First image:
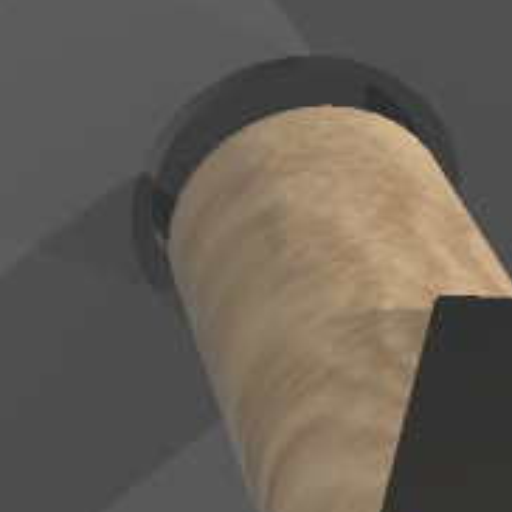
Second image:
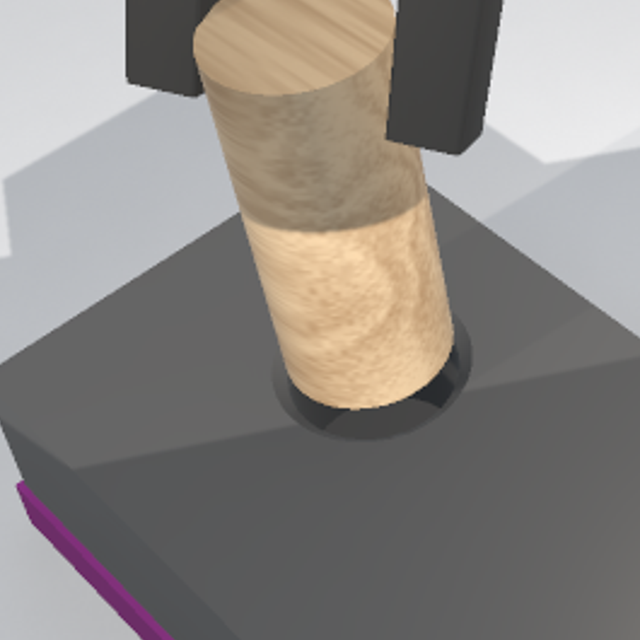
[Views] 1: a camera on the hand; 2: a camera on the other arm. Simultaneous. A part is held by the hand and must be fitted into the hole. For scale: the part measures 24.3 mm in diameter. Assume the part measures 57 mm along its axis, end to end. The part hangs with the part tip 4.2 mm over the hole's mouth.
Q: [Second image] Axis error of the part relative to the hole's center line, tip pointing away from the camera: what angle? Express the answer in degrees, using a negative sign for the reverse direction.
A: -2
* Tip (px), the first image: [313, 232]
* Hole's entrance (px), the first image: [302, 209]
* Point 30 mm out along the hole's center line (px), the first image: [399, 391]
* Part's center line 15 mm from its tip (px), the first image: [360, 328]
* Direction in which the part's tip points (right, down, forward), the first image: [-0.41, -0.54, 0.74]
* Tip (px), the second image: [369, 342]
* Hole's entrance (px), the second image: [372, 361]
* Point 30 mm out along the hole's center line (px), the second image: [349, 217]
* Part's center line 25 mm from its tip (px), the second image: [339, 219]
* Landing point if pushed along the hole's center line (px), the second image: [372, 360]
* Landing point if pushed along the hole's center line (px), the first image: [301, 210]
